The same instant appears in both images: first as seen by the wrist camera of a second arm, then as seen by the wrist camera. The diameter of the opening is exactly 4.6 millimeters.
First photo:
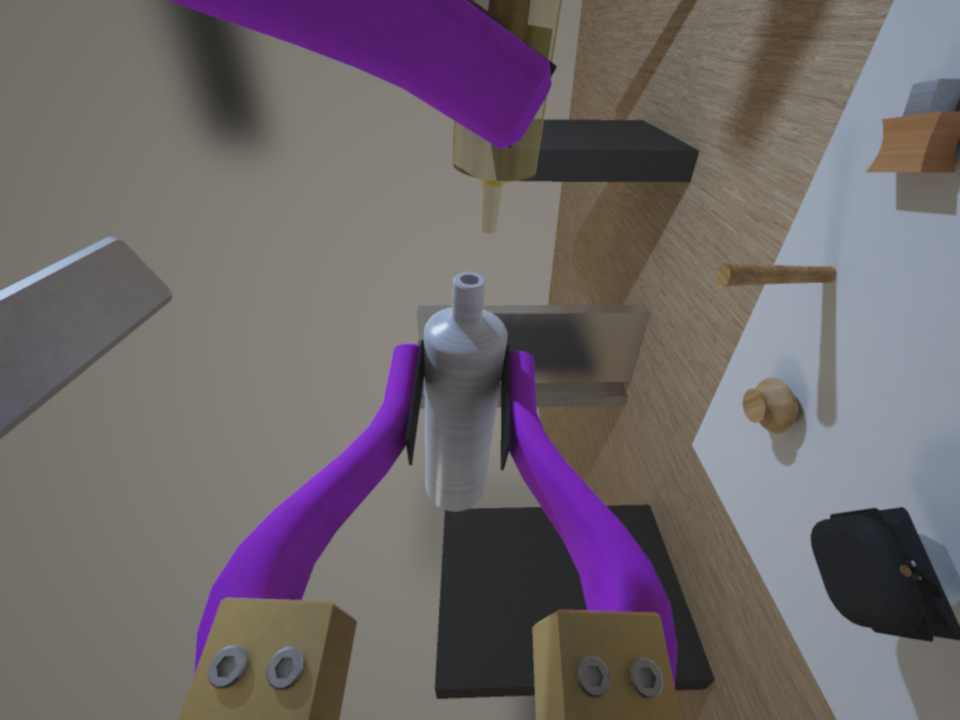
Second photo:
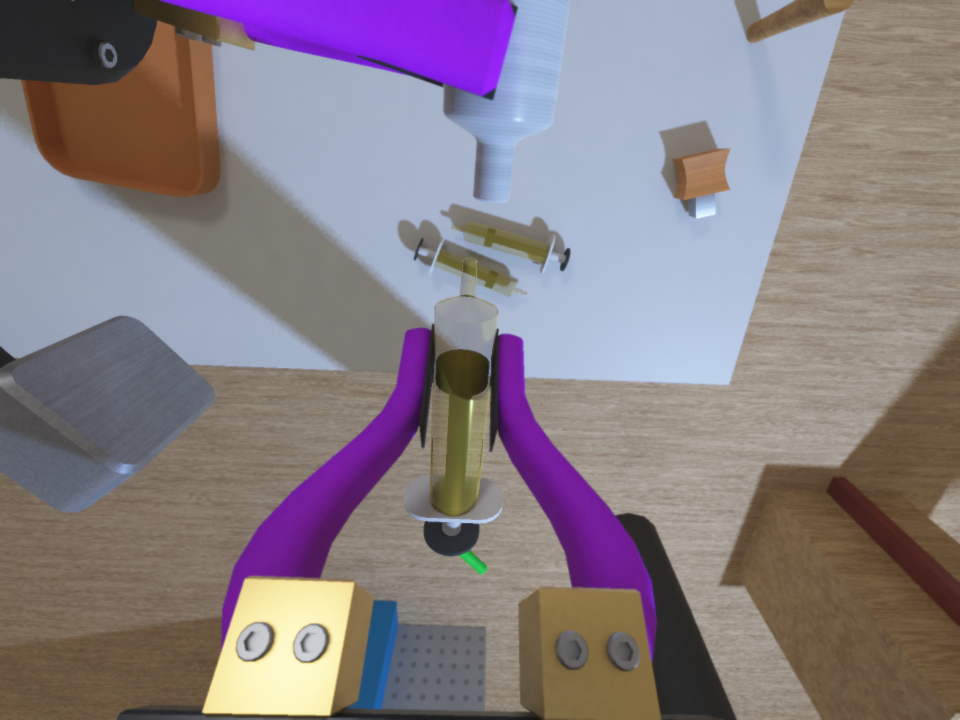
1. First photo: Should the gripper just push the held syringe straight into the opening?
No. Move the held syringe 3.2 mm left and 3.5 mm to the far side. Then push it straight in.
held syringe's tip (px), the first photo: (488, 230)
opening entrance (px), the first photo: (469, 279)
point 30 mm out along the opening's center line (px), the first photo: (479, 141)
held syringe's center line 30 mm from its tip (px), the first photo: (504, 55)
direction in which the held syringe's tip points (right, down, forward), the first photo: [-0.09, 0.77, 0.63]
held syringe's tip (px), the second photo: (470, 259)
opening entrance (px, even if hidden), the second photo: (490, 199)
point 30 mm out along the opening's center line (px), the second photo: (479, 327)
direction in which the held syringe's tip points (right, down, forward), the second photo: [0.09, -0.88, -0.47]
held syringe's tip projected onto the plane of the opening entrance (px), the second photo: (474, 195)
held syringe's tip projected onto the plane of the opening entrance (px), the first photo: (482, 288)
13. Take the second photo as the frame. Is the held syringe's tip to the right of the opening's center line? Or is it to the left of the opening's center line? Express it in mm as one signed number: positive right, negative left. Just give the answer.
-3.6
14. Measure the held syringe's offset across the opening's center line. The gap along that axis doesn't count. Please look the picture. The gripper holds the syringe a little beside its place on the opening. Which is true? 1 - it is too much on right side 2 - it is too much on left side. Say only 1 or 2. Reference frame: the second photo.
2
